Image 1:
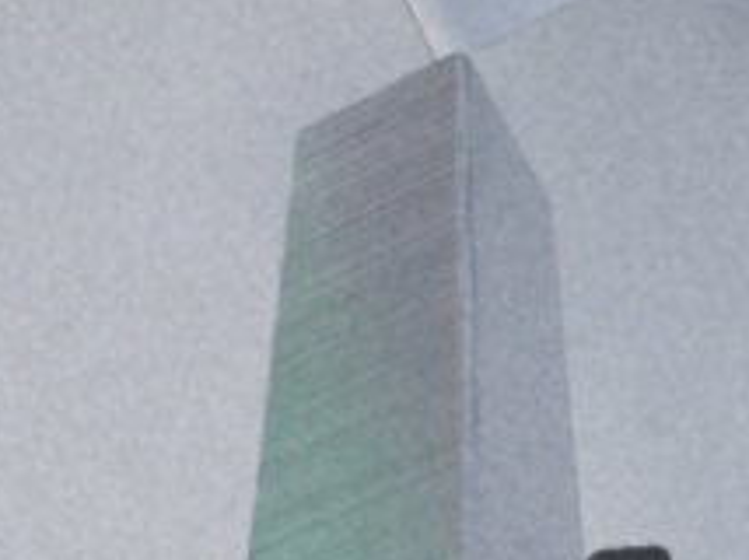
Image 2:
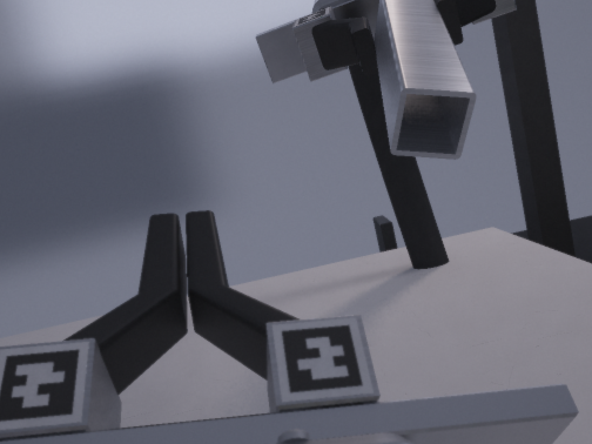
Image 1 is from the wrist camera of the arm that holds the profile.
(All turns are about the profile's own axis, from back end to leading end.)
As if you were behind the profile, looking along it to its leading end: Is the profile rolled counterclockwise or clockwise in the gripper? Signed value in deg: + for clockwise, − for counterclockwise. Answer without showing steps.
-23.8
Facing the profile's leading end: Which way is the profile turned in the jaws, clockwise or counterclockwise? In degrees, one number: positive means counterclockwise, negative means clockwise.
-23.8
